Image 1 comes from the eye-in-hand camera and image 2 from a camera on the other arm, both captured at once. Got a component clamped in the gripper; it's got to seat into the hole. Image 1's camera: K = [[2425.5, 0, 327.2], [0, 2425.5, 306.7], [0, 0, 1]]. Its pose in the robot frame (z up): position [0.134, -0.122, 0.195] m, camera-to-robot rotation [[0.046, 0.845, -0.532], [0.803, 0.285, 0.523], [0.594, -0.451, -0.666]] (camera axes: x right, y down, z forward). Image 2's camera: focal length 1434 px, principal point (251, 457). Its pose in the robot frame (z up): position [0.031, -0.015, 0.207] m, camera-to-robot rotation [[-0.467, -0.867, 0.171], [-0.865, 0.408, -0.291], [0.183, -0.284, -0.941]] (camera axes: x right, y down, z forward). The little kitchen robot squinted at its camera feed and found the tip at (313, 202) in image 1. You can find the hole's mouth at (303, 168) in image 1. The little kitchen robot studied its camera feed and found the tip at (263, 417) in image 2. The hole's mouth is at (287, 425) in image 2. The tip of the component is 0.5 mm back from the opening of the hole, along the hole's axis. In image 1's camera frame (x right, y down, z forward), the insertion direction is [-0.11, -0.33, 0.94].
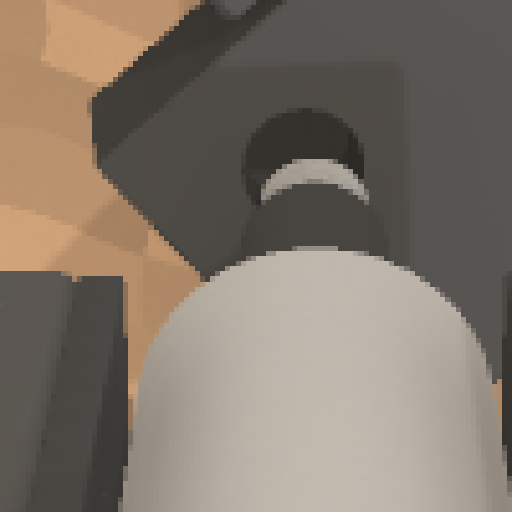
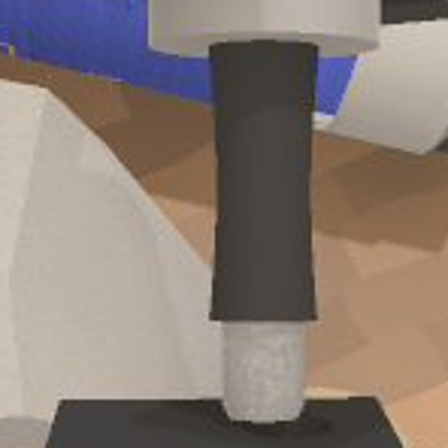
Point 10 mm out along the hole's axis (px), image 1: (321, 217)
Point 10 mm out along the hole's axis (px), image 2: (288, 299)
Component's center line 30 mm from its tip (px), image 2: (264, 21)
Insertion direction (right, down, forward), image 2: [0.00, 0.96, 0.29]
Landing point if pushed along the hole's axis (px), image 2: (263, 423)
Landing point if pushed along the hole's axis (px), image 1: (312, 200)
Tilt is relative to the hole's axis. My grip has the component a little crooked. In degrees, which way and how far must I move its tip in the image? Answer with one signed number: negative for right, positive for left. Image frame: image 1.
7°
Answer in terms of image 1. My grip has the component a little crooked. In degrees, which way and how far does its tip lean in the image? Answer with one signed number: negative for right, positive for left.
-7°
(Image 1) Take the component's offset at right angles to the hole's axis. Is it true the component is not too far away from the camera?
No
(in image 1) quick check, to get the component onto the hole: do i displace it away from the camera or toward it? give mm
toward the camera, 2.1 mm
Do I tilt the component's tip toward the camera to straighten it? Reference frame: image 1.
No.
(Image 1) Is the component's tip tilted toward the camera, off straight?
Yes.
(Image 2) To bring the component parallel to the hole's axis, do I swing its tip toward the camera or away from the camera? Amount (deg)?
Away, 8°
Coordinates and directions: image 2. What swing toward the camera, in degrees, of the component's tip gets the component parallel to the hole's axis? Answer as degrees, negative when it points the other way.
-8
